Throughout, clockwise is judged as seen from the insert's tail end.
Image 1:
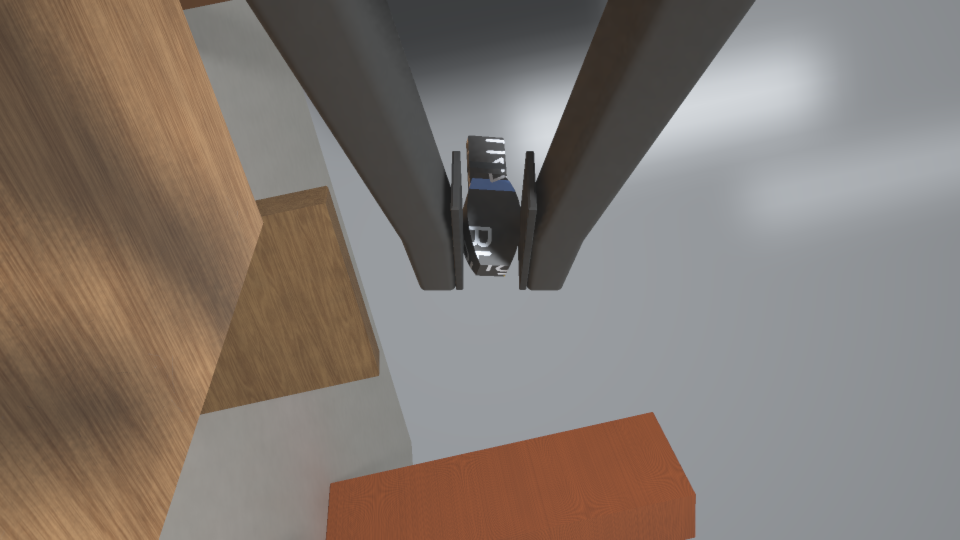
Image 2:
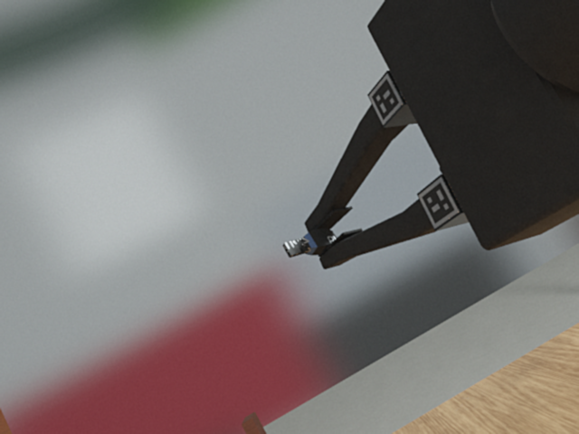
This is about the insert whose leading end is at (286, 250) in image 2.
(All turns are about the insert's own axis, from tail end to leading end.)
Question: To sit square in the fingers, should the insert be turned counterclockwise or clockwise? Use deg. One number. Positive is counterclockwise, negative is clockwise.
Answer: 10.4

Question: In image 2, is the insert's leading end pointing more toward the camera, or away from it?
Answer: toward

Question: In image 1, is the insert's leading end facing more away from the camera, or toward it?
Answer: away
